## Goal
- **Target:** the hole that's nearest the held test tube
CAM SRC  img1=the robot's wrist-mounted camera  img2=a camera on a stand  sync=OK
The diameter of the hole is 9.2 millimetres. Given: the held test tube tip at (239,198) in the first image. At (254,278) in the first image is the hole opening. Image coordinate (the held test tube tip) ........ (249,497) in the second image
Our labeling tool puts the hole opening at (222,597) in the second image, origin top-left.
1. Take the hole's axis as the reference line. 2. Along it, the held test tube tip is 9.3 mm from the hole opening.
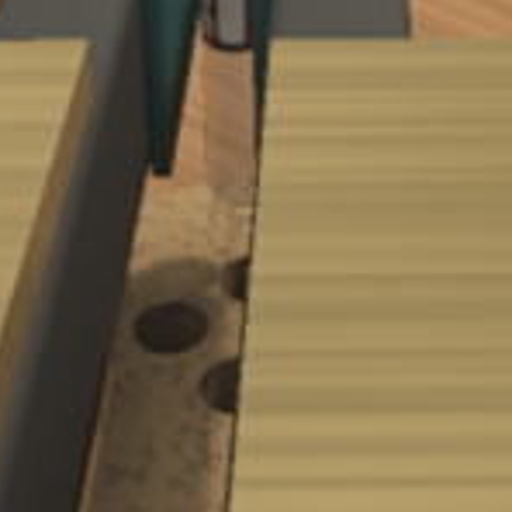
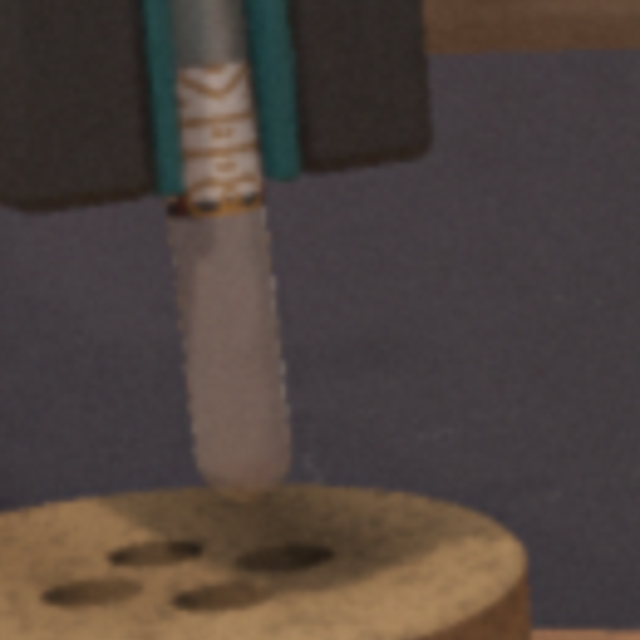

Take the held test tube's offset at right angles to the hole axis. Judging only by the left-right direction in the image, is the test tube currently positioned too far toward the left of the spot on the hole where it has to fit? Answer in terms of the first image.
Yes

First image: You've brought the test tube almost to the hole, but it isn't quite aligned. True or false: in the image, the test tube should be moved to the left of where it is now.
False

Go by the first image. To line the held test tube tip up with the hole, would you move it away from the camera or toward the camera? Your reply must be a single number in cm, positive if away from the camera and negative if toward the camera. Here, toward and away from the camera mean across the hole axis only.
-0.4

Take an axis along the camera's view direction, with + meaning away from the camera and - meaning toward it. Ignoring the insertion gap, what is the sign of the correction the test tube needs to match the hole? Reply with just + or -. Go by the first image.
-

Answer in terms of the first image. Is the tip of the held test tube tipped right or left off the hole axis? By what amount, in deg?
0 degrees
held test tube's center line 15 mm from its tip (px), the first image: (237,99)
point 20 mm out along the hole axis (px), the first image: (253,142)
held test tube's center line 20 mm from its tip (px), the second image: (222,265)
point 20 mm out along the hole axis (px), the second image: (200,372)
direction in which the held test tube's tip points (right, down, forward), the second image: [0.12, 0.98, 0.15]
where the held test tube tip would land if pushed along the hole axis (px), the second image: (258,602)
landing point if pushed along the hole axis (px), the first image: (240,259)

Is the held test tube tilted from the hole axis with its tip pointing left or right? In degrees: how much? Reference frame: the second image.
right, 1 degree
